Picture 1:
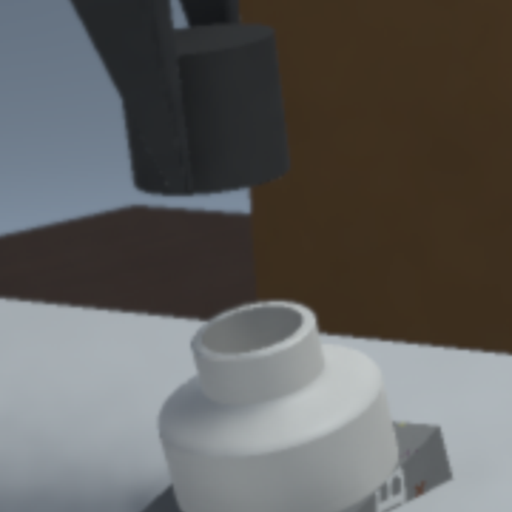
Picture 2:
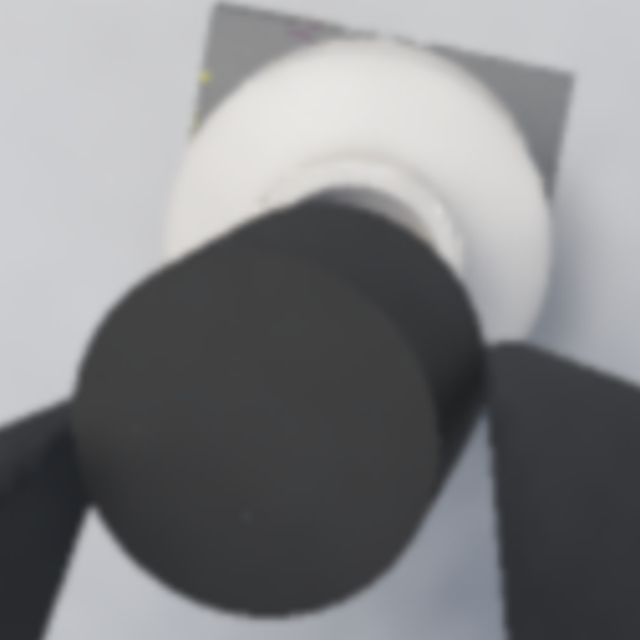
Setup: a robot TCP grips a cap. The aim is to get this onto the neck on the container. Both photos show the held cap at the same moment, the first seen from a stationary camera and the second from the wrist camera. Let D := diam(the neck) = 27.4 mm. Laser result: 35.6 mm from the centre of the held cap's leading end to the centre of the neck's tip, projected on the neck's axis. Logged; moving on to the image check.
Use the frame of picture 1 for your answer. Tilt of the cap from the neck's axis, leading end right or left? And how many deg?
6 degrees left

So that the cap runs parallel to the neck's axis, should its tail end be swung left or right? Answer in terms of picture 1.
left

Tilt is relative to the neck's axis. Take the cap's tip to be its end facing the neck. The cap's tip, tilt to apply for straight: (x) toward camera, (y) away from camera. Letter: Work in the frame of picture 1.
y

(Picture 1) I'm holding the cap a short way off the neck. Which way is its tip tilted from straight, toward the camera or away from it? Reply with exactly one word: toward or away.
toward

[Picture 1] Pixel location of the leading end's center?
(212, 176)

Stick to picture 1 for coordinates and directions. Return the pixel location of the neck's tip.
(252, 329)

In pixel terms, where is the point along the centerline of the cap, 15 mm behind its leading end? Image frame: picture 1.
(203, 105)

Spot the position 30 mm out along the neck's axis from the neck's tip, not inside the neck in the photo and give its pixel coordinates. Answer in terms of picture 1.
(220, 202)

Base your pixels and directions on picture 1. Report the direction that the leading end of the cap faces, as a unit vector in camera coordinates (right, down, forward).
[0.10, 0.94, 0.34]

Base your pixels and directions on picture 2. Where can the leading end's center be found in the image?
(326, 363)

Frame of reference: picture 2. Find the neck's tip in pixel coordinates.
(350, 277)

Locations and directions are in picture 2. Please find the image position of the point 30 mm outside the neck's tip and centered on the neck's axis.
(336, 340)

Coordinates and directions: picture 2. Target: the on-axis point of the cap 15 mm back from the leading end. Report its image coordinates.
(289, 399)

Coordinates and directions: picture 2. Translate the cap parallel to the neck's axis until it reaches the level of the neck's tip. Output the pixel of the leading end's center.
(343, 284)

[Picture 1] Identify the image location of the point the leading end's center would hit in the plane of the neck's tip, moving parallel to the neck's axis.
(249, 327)

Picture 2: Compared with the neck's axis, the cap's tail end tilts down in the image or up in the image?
up

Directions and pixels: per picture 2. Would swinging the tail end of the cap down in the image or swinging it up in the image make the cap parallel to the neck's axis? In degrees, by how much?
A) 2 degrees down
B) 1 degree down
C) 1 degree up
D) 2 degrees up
A
